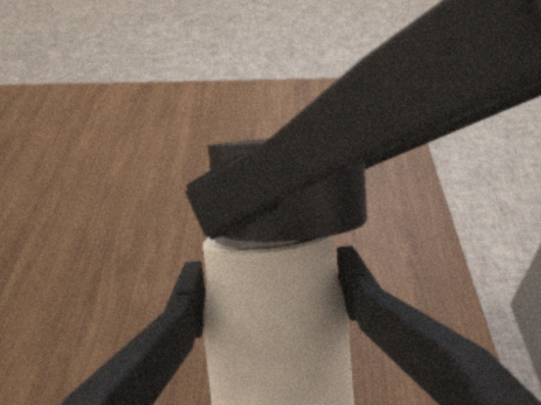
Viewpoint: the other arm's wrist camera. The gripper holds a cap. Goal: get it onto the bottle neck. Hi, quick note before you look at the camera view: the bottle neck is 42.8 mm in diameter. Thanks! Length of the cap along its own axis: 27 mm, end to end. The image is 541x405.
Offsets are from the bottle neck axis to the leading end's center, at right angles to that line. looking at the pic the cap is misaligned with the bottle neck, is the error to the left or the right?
to the right

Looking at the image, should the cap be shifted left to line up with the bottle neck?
Yes

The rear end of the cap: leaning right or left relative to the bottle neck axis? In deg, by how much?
1° right

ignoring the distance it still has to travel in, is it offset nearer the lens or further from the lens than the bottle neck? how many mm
nearer the lens, 7.0 mm

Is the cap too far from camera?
No
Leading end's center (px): [291, 223]
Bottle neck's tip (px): [267, 234]
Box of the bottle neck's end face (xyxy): [205, 221, 328, 250]
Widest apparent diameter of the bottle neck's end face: 124 px
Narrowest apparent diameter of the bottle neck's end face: 26 px
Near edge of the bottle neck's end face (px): [267, 248]
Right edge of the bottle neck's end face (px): [328, 228]
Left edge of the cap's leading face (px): [216, 229]
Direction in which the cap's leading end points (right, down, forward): [0.07, 0.99, 0.14]

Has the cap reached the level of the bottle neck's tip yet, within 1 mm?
No
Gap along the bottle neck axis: 4.1 mm
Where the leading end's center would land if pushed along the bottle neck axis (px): [292, 236]
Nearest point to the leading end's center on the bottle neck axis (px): [266, 222]
